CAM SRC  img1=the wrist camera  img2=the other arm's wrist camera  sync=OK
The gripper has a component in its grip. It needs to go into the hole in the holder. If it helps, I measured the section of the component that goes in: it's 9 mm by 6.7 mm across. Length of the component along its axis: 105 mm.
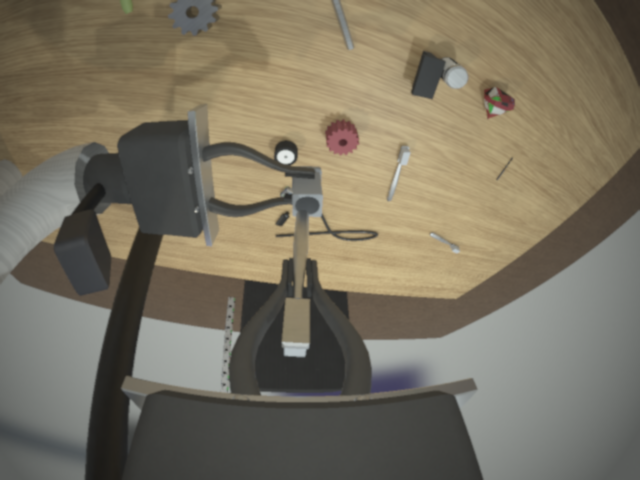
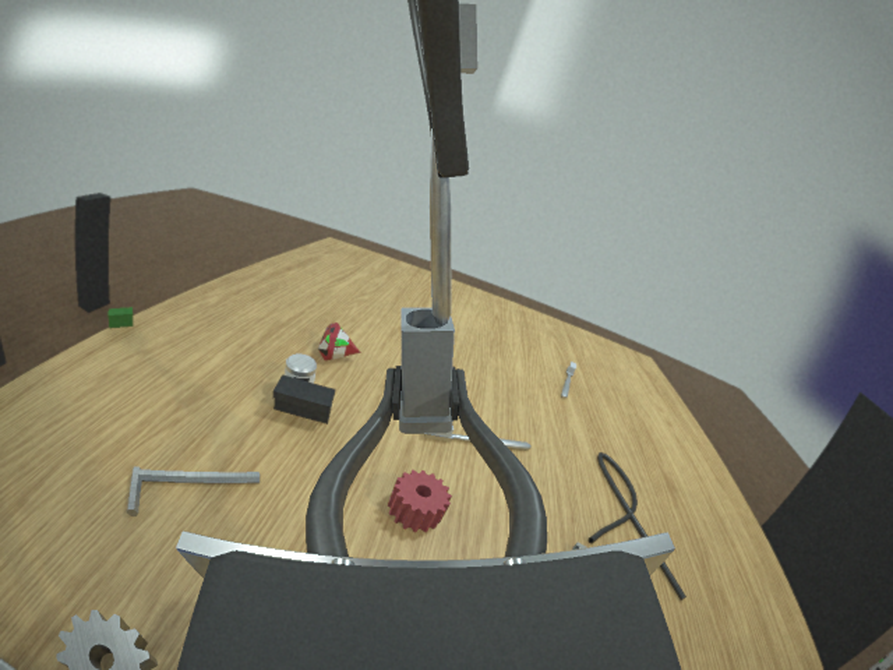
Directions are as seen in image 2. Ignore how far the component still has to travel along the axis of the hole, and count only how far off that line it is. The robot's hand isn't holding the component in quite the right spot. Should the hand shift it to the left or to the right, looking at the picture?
It should shift it to the left.
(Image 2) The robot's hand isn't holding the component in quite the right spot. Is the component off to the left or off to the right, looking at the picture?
It's off to the right.
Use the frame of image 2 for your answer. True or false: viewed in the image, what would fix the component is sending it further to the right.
False
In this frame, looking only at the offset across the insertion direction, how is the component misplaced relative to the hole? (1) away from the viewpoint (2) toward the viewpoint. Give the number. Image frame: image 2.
2
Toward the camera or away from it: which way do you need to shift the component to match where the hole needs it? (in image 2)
Away
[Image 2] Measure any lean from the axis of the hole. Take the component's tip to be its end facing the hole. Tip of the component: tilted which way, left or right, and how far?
3° to the right
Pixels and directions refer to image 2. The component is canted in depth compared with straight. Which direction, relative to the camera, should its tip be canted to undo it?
Toward the camera
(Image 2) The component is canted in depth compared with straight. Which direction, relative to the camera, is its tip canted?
Away from the camera
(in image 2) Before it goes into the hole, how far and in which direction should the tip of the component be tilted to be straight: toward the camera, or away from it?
2° toward the camera
